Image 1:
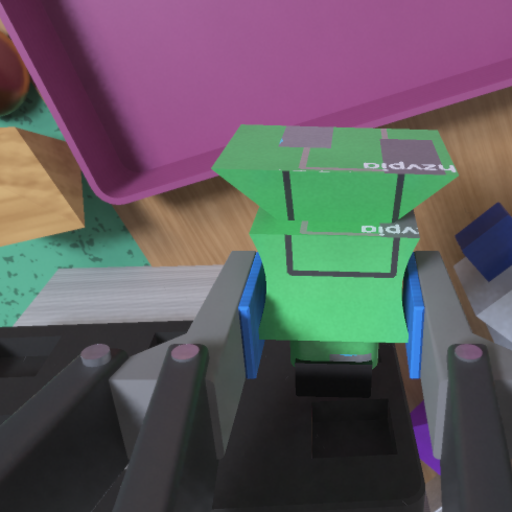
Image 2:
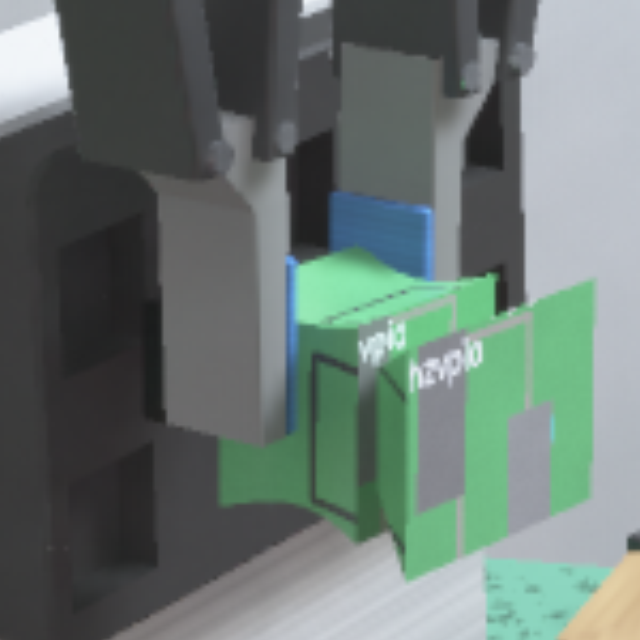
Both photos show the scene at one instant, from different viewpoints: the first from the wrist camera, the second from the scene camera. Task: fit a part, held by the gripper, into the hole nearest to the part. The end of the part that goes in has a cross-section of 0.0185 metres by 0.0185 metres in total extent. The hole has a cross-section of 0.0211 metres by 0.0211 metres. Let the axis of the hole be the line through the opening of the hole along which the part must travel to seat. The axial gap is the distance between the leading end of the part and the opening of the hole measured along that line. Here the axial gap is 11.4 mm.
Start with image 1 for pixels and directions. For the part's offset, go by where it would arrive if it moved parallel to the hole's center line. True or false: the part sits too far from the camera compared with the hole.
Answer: True

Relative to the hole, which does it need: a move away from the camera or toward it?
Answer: toward

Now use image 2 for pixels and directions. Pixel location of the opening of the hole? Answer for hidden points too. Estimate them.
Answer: (103, 295)

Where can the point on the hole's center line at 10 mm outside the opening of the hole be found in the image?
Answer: (154, 307)

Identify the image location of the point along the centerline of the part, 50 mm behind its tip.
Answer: (443, 411)

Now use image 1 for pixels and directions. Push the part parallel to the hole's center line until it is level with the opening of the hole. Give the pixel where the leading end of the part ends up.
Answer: (335, 409)

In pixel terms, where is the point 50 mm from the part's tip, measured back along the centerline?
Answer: (337, 193)

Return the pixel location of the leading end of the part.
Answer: (334, 375)

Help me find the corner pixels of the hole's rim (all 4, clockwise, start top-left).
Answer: (311, 401), (388, 398), (397, 454), (311, 458)

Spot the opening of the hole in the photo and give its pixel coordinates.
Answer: (352, 426)

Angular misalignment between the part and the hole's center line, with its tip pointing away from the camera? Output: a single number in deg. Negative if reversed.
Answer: -0.2

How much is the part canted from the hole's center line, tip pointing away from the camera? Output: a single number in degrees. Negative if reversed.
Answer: -0.2

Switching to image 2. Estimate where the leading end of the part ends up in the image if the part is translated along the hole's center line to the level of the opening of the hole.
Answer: (122, 331)

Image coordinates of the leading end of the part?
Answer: (179, 344)

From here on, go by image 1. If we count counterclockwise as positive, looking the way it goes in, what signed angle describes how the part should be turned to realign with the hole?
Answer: 3.8°

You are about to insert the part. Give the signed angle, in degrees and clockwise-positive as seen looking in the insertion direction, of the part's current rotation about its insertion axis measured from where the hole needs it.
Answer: +3.8°

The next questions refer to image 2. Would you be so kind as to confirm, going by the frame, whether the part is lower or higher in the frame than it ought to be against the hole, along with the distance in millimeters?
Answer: Lower, 4.7 mm

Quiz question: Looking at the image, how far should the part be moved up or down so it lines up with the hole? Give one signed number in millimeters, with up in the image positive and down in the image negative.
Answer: +4.7 mm

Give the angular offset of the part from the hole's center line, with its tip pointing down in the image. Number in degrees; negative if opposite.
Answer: -0.8
